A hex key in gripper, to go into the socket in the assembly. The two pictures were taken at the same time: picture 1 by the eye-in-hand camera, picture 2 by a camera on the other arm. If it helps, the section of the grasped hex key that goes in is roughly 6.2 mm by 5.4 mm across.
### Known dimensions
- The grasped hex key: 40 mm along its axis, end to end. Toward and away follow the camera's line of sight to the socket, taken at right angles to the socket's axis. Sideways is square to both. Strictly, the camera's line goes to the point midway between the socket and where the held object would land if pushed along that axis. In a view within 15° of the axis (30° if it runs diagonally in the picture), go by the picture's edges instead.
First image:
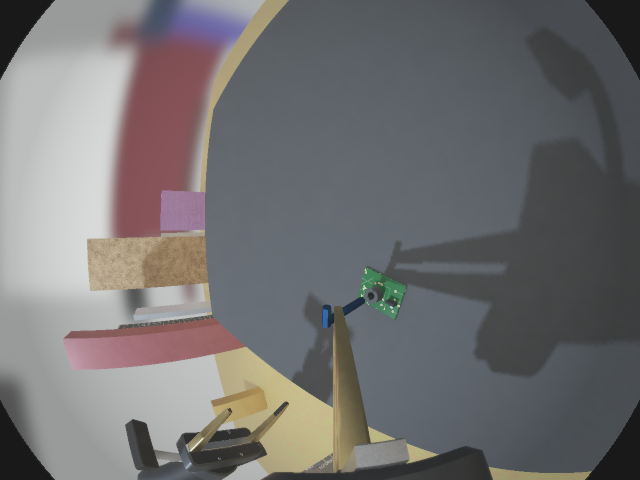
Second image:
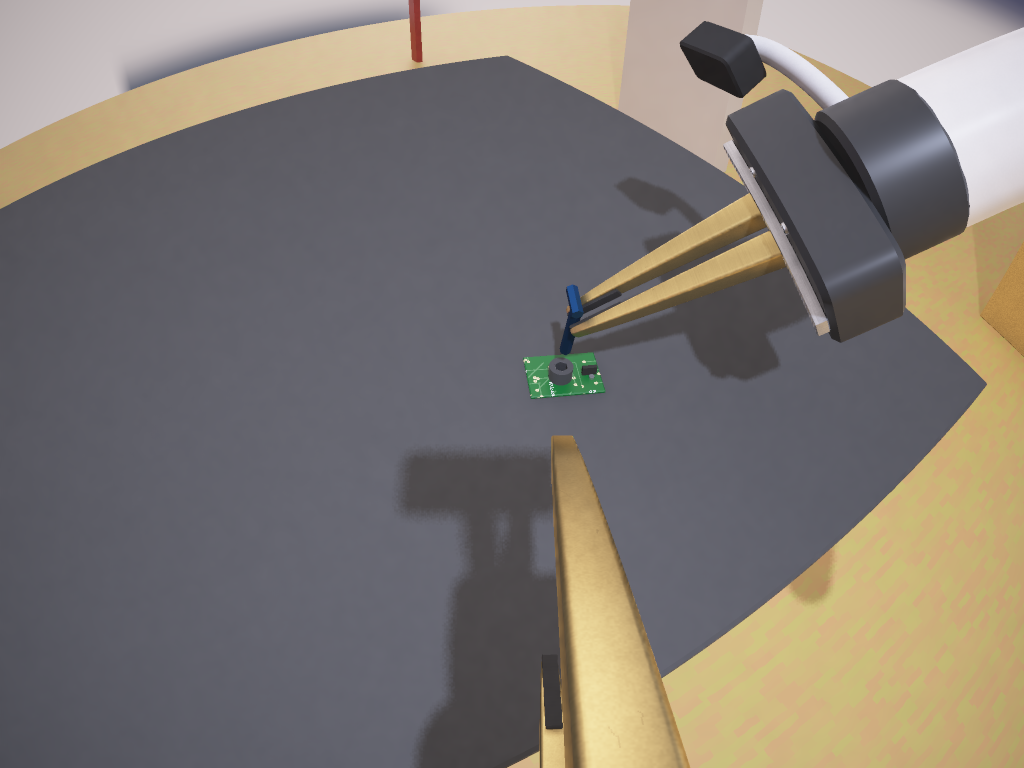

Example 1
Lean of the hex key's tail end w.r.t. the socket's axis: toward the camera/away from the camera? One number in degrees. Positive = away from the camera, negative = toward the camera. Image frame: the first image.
+8
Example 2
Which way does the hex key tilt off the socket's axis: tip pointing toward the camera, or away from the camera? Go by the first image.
Toward
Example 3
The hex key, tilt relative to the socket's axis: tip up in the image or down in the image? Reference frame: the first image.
Up
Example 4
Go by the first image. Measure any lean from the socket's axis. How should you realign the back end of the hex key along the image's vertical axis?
Tilt it up
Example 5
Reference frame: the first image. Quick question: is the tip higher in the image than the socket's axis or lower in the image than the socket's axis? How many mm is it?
Lower, 0.6 mm
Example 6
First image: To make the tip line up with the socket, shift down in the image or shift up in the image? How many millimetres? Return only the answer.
Up, 0.6 mm
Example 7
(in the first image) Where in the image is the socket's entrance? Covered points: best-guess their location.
[370, 296]
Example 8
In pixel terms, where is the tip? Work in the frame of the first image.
[362, 299]
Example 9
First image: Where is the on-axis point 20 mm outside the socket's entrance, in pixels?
[354, 301]
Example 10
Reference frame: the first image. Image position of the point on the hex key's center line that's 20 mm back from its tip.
[344, 311]
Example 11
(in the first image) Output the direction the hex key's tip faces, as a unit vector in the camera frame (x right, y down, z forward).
[0.76, -0.24, 0.60]
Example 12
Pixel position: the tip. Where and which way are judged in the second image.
[564, 350]
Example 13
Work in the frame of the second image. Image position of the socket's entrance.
[561, 366]
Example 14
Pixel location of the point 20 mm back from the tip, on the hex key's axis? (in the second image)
[570, 329]
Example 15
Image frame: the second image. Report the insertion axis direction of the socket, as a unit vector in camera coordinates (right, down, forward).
[-0.02, 0.66, 0.75]
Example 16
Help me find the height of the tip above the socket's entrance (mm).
11.5 mm
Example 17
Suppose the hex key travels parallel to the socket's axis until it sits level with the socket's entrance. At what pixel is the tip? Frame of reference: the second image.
[563, 365]
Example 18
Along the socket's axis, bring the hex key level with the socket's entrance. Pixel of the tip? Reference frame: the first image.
[371, 296]
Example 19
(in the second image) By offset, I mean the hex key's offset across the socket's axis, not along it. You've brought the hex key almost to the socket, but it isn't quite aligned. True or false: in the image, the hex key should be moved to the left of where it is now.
True
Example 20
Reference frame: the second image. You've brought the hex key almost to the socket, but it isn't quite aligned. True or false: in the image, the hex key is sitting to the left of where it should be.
False
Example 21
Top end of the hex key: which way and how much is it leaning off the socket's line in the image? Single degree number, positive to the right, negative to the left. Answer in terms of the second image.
5°
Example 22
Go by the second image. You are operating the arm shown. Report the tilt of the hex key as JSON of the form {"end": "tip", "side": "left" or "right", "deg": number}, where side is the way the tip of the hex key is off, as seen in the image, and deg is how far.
{"end": "tip", "side": "left", "deg": 5}
